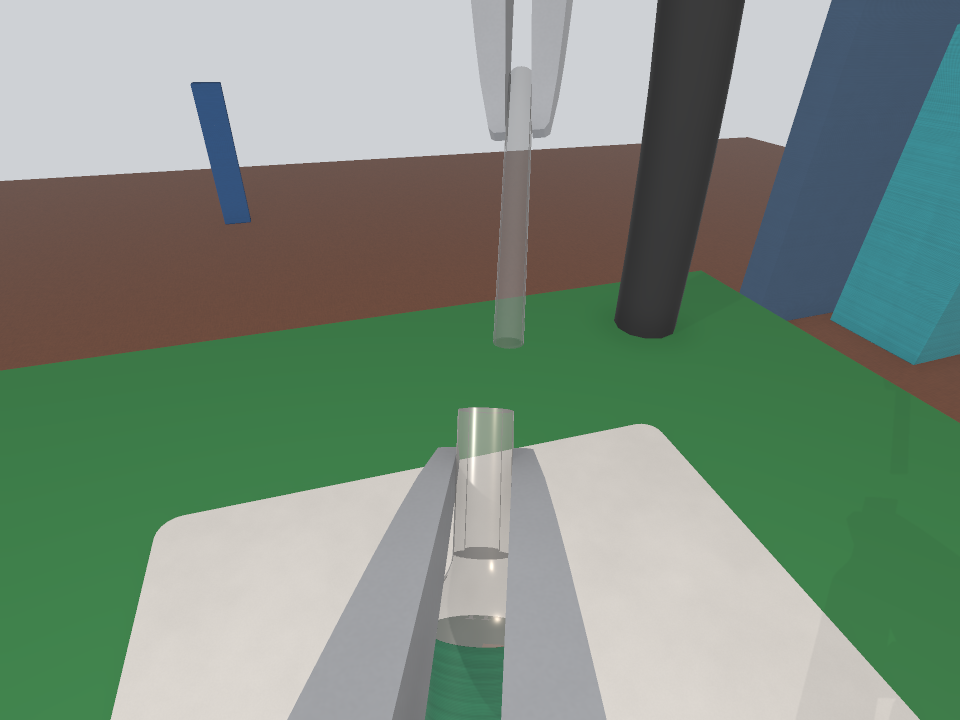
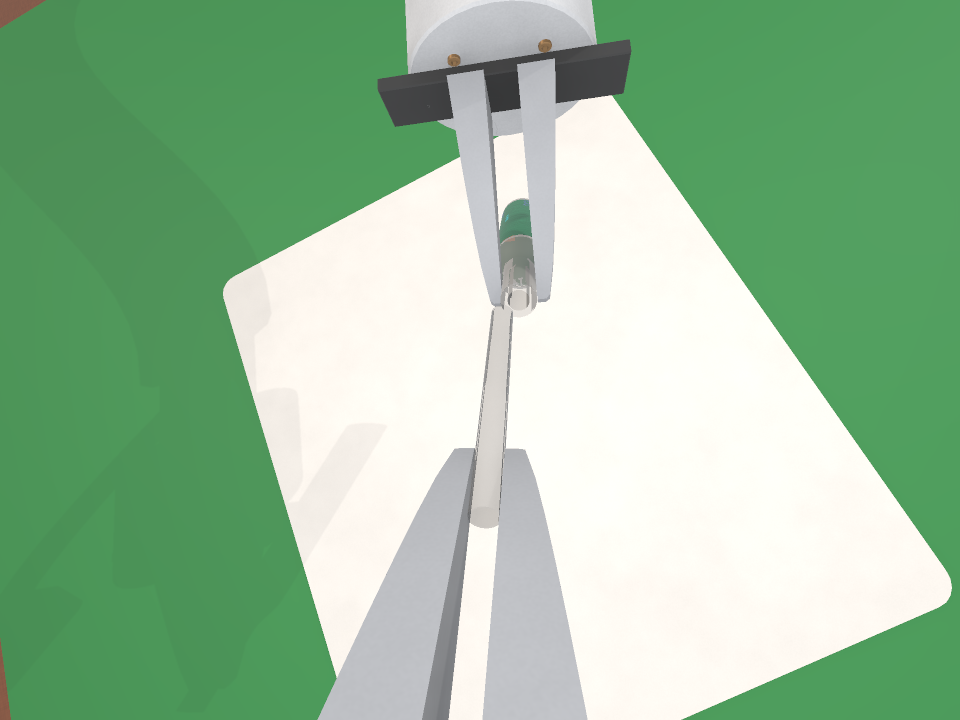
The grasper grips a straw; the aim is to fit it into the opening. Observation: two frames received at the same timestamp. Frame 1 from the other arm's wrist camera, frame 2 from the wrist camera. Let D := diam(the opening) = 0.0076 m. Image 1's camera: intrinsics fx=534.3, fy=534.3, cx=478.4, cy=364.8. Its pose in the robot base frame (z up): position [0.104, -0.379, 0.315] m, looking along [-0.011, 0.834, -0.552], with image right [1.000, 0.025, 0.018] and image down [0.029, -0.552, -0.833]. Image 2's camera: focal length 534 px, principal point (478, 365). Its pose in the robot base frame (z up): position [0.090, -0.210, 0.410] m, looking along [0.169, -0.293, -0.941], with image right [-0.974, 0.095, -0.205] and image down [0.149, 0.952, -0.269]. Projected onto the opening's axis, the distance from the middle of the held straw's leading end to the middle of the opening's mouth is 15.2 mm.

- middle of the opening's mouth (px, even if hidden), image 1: (485, 410)
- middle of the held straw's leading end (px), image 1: (508, 343)
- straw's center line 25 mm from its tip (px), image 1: (513, 247)
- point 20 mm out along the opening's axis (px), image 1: (488, 324)
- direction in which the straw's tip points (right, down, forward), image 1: [-0.06, 0.94, -0.33]
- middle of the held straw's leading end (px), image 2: (502, 314)
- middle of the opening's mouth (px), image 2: (518, 300)
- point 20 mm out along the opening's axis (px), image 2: (517, 323)
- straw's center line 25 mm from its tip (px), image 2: (498, 360)
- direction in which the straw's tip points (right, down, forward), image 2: [0.08, -0.60, 0.80]
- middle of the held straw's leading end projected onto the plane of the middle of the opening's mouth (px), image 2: (504, 297)
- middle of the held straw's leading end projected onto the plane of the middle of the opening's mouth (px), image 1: (507, 410)
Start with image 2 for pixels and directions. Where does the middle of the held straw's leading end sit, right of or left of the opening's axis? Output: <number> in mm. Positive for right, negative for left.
-5.0
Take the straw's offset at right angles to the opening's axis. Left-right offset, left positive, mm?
5.0 mm
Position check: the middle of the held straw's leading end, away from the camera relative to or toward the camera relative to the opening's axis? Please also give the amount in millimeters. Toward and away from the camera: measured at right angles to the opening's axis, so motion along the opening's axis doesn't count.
toward, 0.9 mm
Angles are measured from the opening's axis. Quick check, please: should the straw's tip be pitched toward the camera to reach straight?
No
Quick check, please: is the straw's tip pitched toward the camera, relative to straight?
Yes
